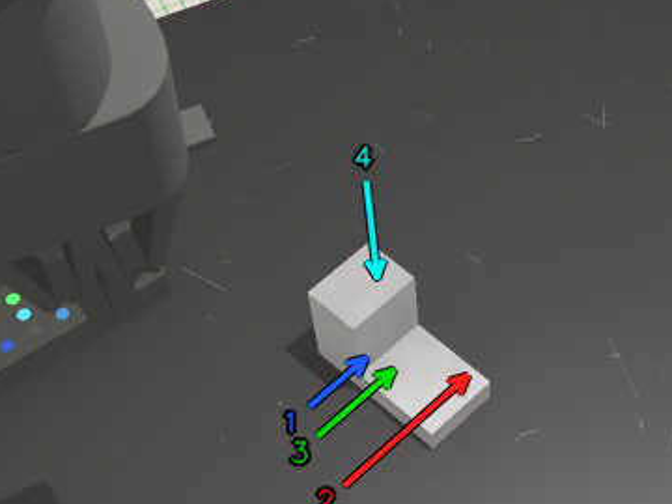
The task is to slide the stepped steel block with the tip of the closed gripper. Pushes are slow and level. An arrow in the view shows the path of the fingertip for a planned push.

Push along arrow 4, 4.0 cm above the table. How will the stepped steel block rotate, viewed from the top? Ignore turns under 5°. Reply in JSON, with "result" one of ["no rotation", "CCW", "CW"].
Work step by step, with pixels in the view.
The push goes from [366, 182] to [377, 277].
In the view, it goes mostly down.
The center of mass is at [382, 336]. Projected to the push's height, it's at [380, 314].
The push's line passes through the center of mass.
Pushing down, through the center of mass, slides it with almost no turn.
Answer: {"result": "no rotation"}
